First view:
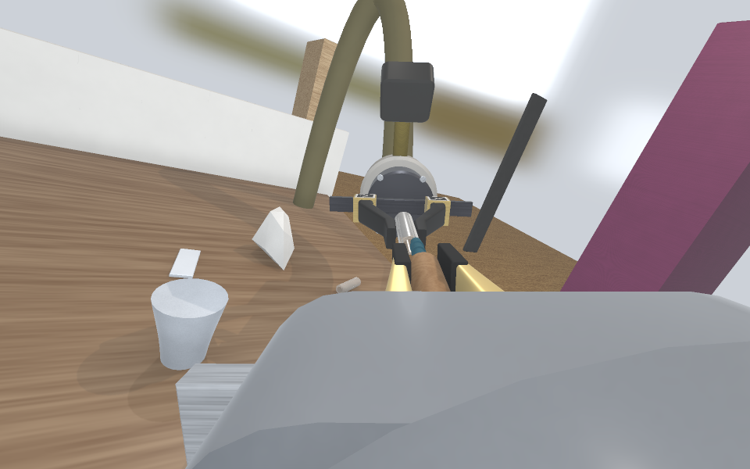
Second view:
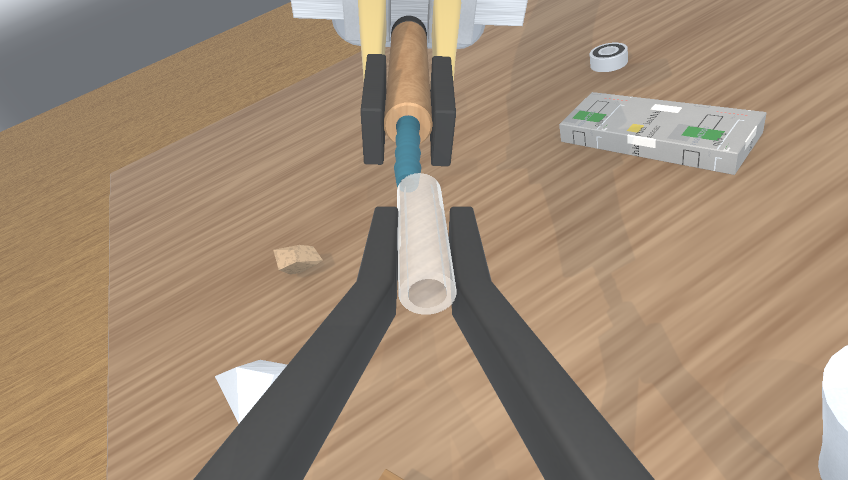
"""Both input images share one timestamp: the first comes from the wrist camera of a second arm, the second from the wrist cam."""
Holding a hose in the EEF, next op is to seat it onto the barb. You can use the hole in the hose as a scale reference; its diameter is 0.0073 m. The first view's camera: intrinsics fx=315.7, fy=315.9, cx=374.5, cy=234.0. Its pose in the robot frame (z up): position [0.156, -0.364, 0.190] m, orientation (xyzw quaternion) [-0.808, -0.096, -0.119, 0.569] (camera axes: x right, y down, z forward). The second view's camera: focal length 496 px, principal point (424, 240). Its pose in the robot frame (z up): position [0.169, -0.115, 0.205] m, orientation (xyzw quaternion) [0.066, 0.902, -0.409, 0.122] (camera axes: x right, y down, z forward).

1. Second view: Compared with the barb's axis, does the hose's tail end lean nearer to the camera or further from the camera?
nearer

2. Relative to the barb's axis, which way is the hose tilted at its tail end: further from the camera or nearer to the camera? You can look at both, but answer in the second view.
nearer

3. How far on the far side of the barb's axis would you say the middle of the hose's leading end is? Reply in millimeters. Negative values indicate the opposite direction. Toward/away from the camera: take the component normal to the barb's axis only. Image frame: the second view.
2

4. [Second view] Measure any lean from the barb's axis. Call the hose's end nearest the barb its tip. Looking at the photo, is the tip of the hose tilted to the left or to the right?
To the left.

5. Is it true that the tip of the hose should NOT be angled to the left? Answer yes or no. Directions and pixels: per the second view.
yes
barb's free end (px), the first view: (415, 242)
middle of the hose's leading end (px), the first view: (409, 245)
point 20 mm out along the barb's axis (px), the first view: (412, 229)
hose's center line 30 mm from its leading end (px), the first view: (404, 223)
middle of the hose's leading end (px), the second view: (418, 192)
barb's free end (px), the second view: (407, 183)
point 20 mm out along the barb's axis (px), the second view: (407, 237)
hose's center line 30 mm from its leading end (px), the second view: (425, 272)
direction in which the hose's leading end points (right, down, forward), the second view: [-0.05, -0.60, 0.80]
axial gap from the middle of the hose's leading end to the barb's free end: 1 mm
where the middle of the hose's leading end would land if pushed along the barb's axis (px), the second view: (418, 190)
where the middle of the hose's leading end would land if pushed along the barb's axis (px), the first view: (410, 246)
